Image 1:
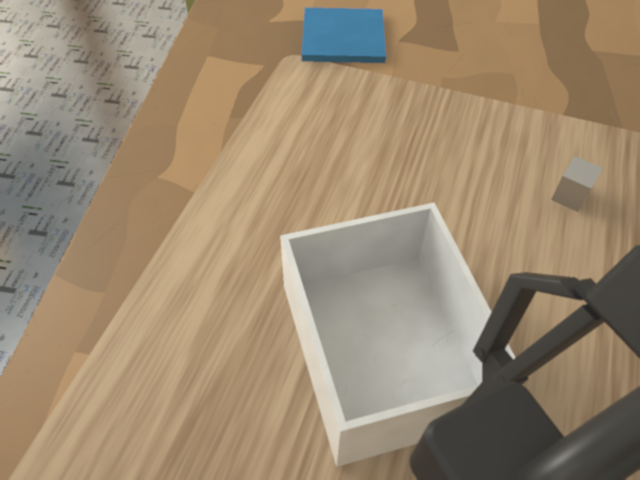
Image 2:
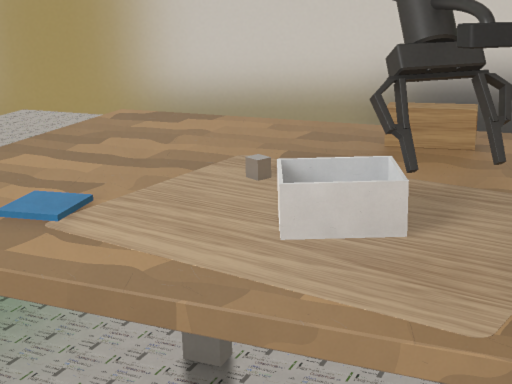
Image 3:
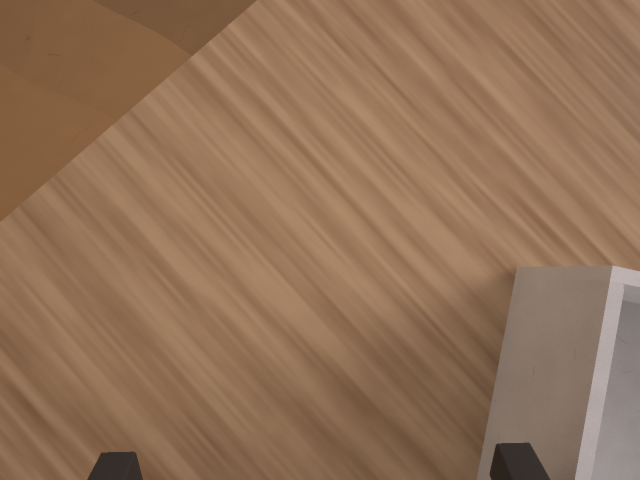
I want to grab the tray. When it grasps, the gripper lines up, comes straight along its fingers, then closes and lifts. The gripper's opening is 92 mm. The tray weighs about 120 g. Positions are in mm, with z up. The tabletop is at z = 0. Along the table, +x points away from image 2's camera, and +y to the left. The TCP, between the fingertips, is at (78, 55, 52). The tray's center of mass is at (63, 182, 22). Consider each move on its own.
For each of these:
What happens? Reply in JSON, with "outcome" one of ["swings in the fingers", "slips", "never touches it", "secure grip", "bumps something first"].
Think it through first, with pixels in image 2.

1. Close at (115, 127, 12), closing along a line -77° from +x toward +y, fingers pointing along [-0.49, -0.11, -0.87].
Open fingertips: (344, 199) and (421, 191)
Their height above the table: 12 mm
Way in: a finger hits the tray at (333, 168).
Answer: {"outcome": "bumps something first"}

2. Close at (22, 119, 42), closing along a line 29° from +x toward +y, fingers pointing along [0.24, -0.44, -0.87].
Open fingertips: (377, 182) and (437, 205)
Their height above the table: 42 mm
Way in: clear.
The fingers overlap it by 21 mm from their tips.
Width at the pads: 22 mm
Once gripped, the pads press on it about 20° from head-on.
Weight: about 120 g
Center of mass: (338, 201)
The pads can hold that.
Answer: {"outcome": "secure grip"}

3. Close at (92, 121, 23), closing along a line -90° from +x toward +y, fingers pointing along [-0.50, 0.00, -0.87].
Open fingertips: (349, 193) and (433, 191)
Their height above the table: 23 mm
Way in: a finger hits the tray at (339, 157).
Answer: {"outcome": "bumps something first"}
